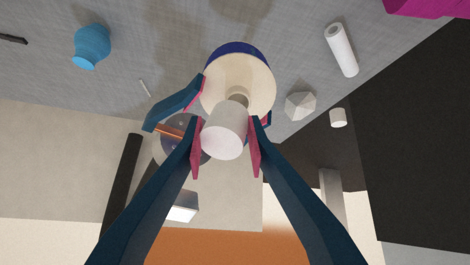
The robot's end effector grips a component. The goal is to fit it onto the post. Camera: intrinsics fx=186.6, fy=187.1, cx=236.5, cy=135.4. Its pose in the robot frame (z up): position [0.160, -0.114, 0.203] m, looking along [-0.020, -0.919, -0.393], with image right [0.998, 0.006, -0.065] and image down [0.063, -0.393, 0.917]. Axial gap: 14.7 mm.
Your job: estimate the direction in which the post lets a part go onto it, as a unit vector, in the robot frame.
[-0.07, -0.49, -0.87]
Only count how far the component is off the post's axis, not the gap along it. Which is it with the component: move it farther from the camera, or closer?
Move it closer to the camera, 2.4 mm.
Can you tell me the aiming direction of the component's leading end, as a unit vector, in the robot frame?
[0.14, -0.42, -0.90]
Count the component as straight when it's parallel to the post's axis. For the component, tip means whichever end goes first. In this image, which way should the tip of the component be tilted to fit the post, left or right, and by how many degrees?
Left, 11.8 degrees
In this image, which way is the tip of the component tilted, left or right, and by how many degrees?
Right, 11.8 degrees
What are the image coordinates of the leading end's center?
[230, 116]
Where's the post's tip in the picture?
[237, 103]
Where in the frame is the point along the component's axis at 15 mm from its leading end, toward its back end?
[225, 129]
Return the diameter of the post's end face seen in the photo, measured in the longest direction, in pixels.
26
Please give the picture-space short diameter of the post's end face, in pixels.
23
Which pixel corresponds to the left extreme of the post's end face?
[224, 103]
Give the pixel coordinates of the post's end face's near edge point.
[237, 91]
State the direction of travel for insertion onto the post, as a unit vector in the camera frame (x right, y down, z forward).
[-0.01, -0.61, 0.79]
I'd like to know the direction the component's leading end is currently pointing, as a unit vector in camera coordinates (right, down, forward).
[0.19, -0.65, 0.74]
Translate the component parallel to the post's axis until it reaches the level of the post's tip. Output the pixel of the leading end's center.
[231, 106]
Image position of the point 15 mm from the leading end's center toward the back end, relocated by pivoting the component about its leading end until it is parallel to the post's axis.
[230, 129]
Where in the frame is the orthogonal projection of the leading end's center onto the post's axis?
[238, 113]
